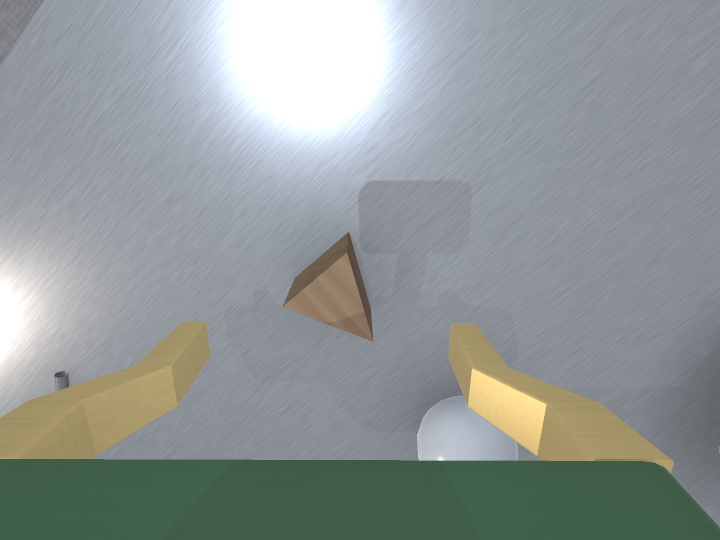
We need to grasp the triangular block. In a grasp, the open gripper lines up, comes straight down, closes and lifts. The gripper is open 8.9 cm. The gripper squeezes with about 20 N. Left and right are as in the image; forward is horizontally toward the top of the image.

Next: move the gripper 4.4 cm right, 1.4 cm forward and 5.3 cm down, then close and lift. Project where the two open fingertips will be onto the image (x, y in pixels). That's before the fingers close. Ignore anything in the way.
[335, 259] and [520, 261]

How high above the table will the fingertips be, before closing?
2.2 cm

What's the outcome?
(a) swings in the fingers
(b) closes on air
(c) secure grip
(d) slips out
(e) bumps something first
e
